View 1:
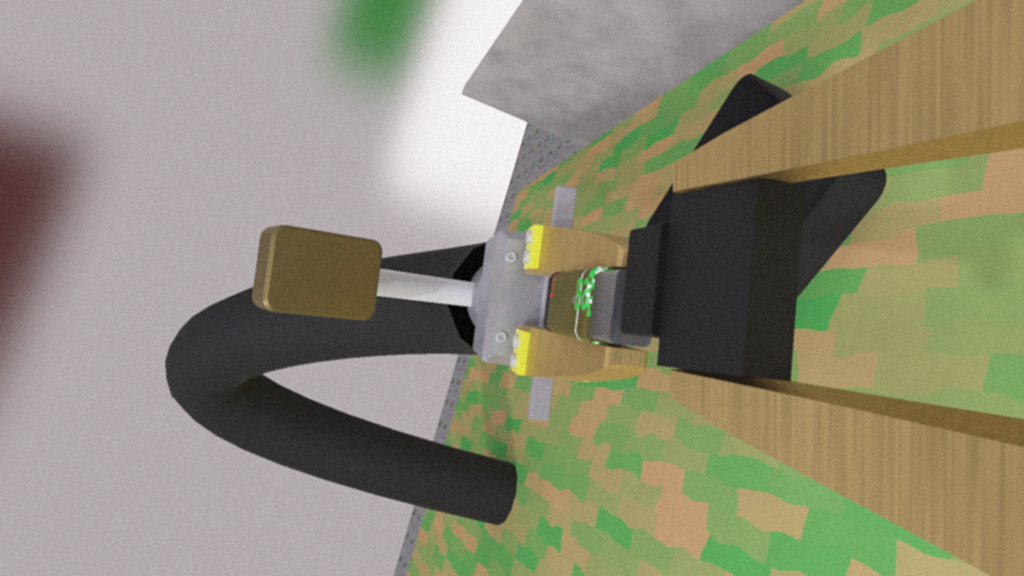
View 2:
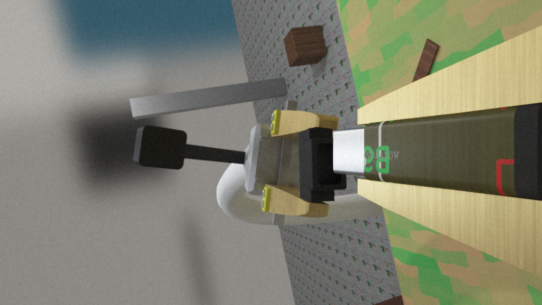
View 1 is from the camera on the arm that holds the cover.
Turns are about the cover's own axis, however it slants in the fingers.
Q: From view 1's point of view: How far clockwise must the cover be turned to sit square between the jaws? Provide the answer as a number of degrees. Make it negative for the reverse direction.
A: -7.8
